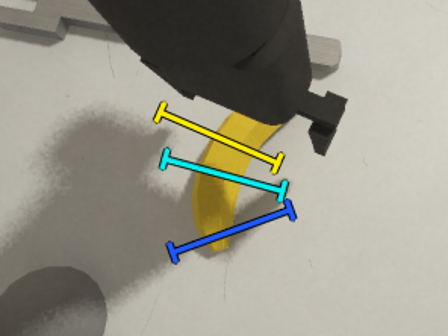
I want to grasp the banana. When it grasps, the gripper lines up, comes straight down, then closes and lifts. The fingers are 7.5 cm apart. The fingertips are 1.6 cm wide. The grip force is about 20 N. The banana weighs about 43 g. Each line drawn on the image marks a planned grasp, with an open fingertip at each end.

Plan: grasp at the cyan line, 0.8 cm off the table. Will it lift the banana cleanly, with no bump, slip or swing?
Yes.
